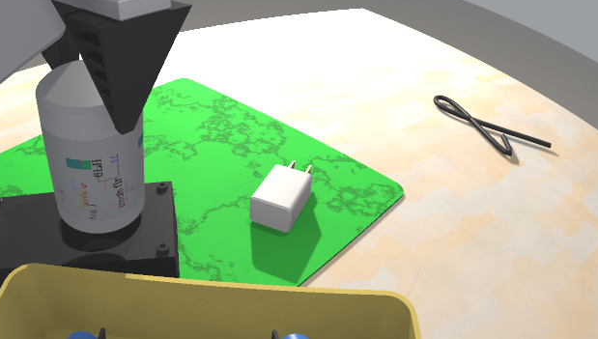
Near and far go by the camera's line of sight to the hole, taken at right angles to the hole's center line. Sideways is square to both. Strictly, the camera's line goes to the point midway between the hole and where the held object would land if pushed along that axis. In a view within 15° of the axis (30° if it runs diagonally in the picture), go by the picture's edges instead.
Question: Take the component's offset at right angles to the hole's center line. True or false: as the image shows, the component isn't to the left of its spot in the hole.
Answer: True

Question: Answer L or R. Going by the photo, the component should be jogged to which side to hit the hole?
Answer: L

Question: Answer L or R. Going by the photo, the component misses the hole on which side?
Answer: R

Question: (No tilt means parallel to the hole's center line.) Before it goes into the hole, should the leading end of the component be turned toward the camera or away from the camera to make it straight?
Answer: toward

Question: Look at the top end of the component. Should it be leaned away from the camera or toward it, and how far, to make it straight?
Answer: Away from the camera, 7 degrees

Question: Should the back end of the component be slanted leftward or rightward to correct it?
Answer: It should be slanted leftward.

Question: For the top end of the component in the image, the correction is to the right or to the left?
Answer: left

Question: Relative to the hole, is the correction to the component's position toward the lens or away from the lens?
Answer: Away from the lens

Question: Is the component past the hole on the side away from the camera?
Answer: No
